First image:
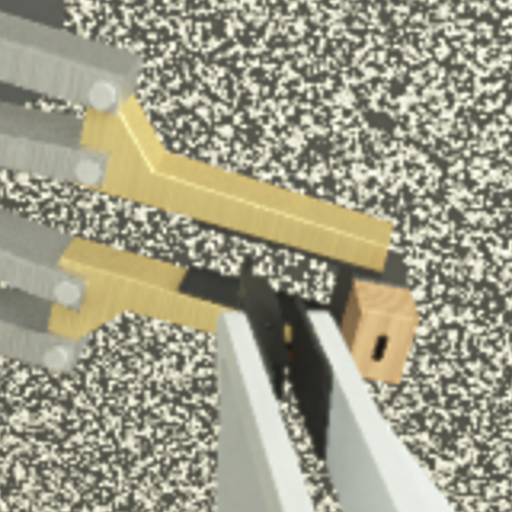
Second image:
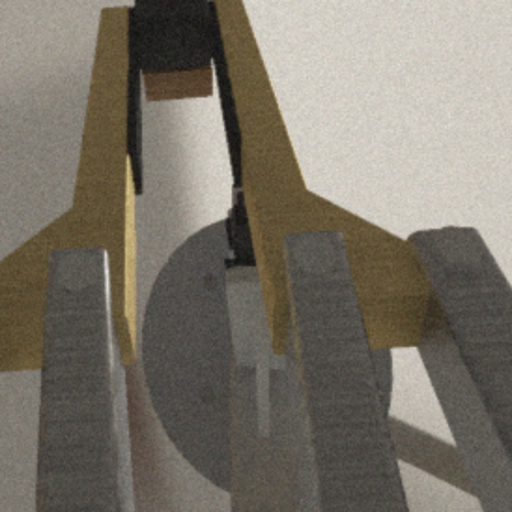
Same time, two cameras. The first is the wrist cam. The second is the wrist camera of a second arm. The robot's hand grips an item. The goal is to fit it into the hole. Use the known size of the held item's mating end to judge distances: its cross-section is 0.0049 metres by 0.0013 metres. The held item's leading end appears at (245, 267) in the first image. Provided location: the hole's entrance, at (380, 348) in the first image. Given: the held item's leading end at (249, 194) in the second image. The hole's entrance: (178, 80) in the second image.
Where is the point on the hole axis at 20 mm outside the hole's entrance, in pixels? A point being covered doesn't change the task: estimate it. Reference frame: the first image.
(398, 421)
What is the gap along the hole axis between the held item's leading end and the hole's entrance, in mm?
0.2 mm
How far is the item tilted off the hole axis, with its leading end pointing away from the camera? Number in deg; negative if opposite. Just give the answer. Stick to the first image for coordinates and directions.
2
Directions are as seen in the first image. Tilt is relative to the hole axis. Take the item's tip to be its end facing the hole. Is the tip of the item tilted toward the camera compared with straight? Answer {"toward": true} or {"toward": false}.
{"toward": false}
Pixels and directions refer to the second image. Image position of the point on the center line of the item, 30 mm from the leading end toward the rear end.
(254, 254)
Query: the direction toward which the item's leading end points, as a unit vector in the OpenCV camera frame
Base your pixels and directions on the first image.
[0.08, -0.33, 0.94]
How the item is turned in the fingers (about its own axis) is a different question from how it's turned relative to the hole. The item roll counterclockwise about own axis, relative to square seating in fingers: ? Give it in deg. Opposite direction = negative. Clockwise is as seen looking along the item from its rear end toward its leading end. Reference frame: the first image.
-5
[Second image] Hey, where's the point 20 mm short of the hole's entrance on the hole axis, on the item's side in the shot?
(183, 132)
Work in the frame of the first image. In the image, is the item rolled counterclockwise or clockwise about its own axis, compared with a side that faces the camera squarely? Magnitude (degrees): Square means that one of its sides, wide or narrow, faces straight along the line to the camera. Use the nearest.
Can't tell exactly from this view: somewhere between 46 deg clockwise and 16 deg clockwise. I'd look again from closer, or from another side.
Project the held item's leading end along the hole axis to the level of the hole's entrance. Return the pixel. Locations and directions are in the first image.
(245, 266)
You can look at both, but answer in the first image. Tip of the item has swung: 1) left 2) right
1
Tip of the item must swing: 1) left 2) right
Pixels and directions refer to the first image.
2
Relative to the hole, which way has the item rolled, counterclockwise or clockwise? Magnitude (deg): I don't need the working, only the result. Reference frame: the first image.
Counterclockwise, 3 deg
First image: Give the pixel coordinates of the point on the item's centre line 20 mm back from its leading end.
(259, 328)
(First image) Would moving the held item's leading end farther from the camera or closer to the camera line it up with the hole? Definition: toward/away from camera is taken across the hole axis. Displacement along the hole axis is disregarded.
Farther
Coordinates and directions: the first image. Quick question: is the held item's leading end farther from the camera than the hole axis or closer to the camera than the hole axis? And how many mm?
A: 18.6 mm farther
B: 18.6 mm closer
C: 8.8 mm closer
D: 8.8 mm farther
B
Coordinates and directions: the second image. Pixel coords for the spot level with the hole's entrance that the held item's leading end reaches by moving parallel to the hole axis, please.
(250, 193)
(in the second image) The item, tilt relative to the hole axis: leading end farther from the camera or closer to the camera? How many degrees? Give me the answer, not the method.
Closer, 3 deg
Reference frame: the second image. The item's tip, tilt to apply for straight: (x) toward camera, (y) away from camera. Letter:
y
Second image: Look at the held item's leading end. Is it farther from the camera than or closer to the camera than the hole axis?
Closer
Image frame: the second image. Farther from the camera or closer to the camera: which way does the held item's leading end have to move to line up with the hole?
Farther
